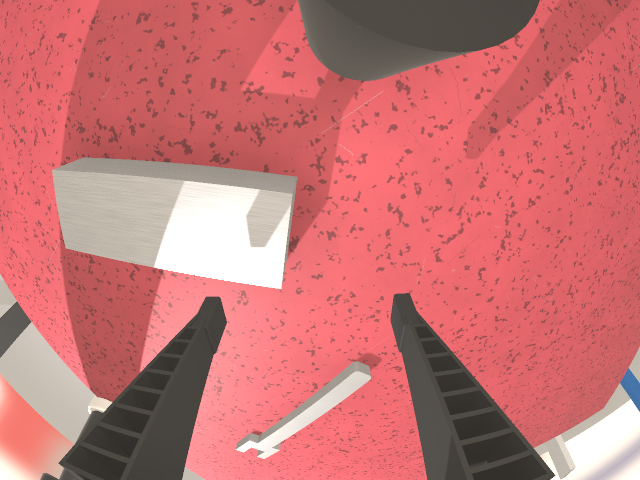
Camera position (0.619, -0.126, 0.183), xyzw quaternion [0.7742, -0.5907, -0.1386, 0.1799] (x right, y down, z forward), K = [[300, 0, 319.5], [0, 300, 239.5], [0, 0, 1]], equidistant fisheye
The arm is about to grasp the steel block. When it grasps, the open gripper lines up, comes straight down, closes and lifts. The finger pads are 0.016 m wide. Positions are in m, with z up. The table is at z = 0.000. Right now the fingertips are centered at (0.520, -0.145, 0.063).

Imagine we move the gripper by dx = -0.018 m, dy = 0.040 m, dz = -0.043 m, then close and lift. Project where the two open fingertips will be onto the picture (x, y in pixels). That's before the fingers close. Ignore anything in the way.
(183, 275) and (310, 275)

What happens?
It slips out as the fingers close.

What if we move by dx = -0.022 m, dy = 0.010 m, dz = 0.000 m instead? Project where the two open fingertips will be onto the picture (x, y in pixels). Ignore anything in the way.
(205, 333) and (359, 334)

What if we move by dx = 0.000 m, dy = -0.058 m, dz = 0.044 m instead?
(330, 400) and (507, 377)

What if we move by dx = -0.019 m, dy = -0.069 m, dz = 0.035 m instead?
(339, 407) and (493, 387)

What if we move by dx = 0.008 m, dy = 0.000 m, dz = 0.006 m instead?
(222, 306) and (400, 303)

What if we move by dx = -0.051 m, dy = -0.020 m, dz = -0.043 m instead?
(259, 329) and (377, 327)

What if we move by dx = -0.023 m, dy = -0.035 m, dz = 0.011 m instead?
(276, 365) and (432, 358)

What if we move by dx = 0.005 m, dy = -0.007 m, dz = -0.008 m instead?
(240, 296) and (403, 293)

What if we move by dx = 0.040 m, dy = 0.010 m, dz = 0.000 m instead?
(212, 241) and (404, 236)
